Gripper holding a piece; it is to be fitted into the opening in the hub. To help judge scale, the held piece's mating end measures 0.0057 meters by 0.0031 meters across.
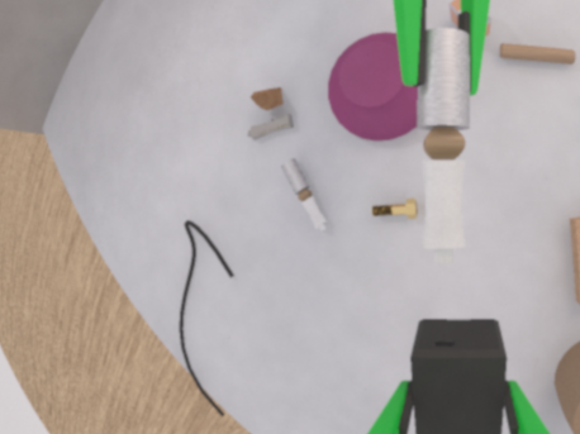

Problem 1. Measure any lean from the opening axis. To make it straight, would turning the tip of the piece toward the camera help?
No
